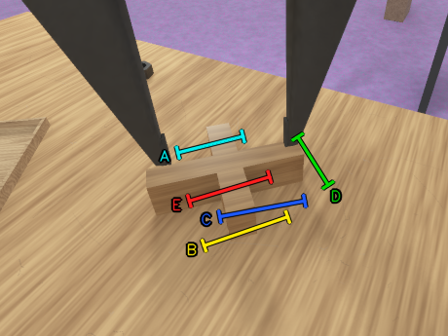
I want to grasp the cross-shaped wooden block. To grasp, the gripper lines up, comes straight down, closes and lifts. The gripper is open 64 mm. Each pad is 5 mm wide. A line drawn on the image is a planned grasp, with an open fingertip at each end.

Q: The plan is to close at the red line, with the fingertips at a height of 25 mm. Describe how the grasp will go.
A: It's held firmly, and lifts cleanly.
